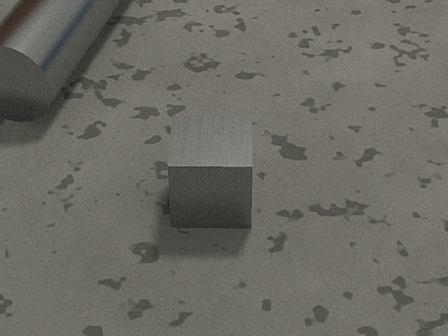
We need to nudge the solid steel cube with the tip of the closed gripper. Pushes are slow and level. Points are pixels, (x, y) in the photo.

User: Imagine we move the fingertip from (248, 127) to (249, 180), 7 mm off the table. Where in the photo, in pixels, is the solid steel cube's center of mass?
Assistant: (211, 171)

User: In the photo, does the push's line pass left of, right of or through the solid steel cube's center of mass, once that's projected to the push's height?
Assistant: Right of it

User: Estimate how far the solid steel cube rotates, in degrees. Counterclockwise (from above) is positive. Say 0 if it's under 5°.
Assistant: -28
